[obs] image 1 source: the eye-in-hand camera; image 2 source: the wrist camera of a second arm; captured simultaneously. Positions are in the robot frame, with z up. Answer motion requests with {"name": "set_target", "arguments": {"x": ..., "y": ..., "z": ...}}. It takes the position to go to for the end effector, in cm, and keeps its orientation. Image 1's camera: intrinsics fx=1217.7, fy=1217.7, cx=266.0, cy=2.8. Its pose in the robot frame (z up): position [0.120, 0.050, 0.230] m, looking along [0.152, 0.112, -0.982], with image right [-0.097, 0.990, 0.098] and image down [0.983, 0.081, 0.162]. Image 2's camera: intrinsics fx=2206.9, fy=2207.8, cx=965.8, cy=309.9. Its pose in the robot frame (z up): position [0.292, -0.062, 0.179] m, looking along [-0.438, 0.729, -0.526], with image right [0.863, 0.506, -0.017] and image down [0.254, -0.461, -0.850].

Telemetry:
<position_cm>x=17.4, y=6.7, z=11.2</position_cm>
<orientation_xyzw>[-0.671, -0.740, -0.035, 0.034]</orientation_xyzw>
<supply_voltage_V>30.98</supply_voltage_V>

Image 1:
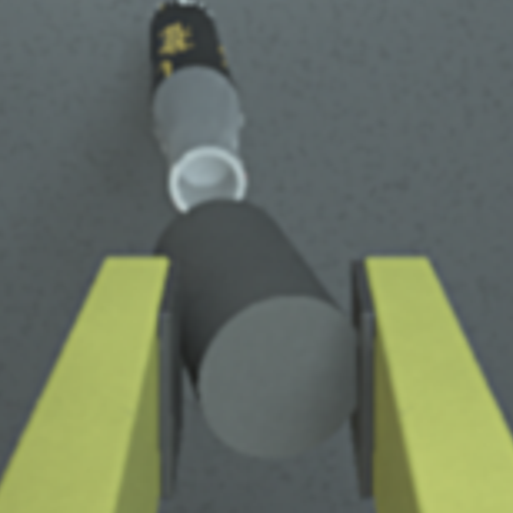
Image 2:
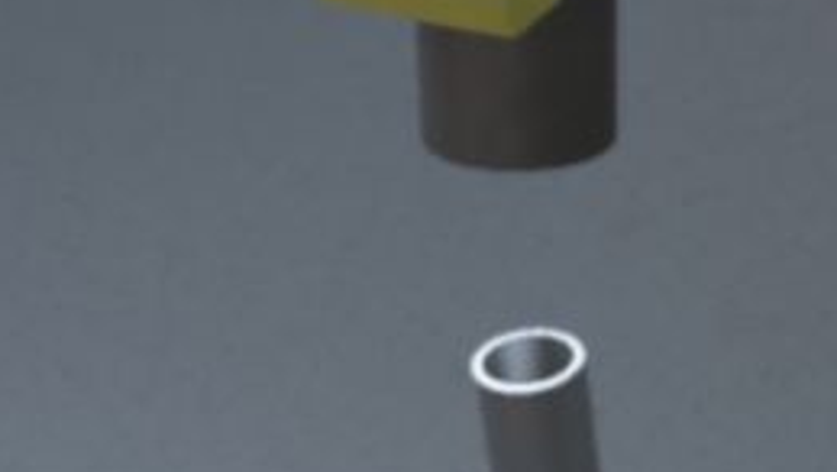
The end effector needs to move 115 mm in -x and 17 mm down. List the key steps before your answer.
Now at x=17.4, y=6.7, z=11.2
Move by x=-11.5, y=0.0, z=-1.7
x: 17.4 - 11.5 = 5.9
y: 6.7 + 0.0 = 6.7
z: 11.2 - 1.7 = 9.5
=> {"name": "set_target", "arguments": {"x": 5.9, "y": 6.7, "z": 9.5}}

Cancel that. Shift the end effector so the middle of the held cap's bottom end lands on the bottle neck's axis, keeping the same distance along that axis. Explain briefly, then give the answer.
Now at x=17.4, y=6.7, z=11.2
Move by x=-0.2, y=0.0, z=0.0
x: 17.4 - 0.2 = 17.2
y: 6.7 + 0.0 = 6.7
z: 11.2 + 0.0 = 11.2
=> {"name": "set_target", "arguments": {"x": 17.2, "y": 6.7, "z": 11.2}}

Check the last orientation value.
[-0.671, -0.740, -0.035, 0.034]
